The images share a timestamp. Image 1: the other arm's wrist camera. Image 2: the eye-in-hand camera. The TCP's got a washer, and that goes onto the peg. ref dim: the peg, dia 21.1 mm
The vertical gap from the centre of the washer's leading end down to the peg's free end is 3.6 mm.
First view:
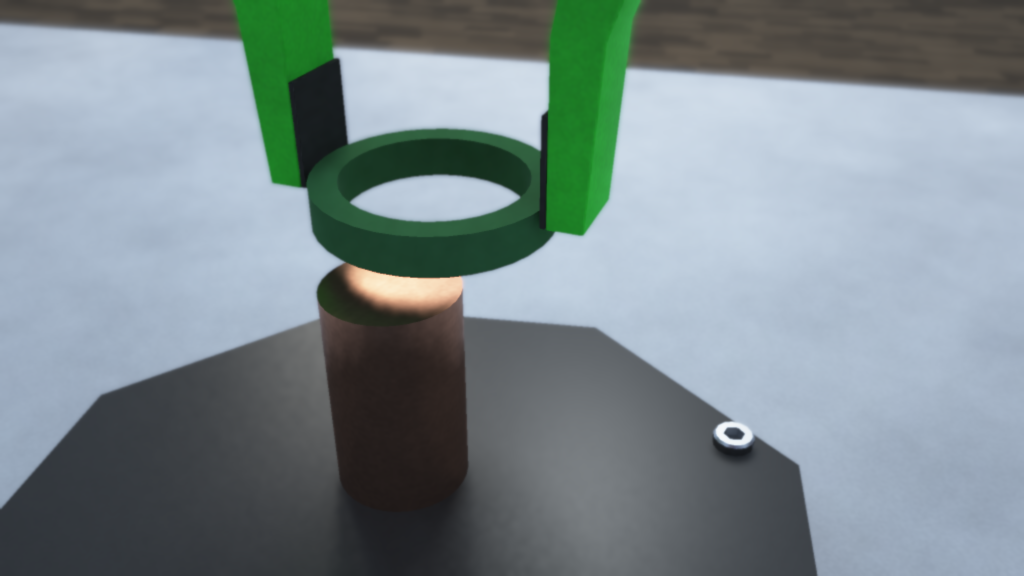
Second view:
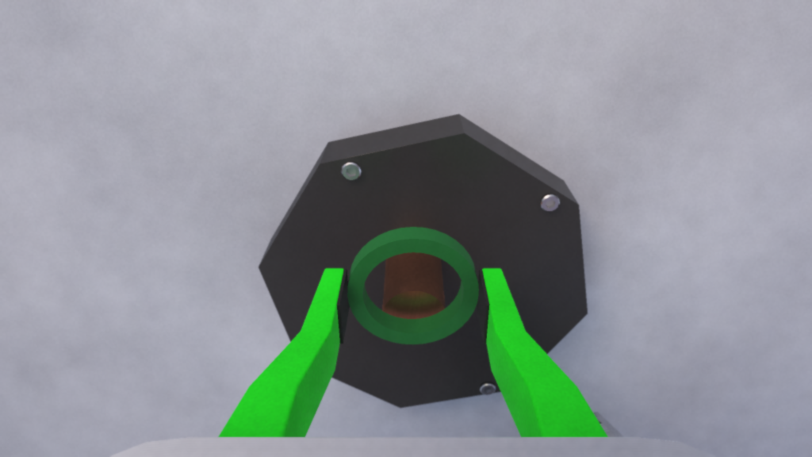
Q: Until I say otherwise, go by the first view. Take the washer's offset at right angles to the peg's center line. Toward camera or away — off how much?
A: 15.1 mm away from the camera.

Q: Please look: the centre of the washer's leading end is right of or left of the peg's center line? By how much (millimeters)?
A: Right, 7.6 mm

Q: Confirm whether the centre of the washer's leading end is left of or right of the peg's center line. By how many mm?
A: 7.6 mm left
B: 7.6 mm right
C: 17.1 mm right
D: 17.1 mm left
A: B

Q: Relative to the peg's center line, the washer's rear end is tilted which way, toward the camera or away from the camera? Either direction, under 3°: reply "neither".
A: neither
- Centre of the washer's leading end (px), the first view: (436, 215)
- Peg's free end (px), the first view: (390, 286)
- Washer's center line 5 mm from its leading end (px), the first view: (435, 186)
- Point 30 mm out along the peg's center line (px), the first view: (374, 85)
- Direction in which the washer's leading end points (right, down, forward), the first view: [-0.01, 0.85, 0.53]
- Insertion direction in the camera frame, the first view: [0.00, 0.86, 0.51]
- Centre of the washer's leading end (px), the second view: (412, 281)
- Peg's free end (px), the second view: (414, 317)
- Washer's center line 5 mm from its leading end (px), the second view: (413, 291)
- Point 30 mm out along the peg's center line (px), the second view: (414, 386)
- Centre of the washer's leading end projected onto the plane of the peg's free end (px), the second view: (412, 274)
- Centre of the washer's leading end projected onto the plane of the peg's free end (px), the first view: (437, 236)

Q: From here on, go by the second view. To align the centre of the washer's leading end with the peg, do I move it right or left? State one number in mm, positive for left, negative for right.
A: -0.3
